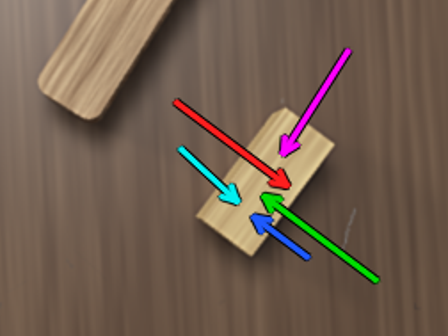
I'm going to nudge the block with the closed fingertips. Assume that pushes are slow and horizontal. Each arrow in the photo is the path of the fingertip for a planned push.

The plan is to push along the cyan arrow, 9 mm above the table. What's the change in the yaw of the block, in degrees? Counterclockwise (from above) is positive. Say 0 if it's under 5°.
30
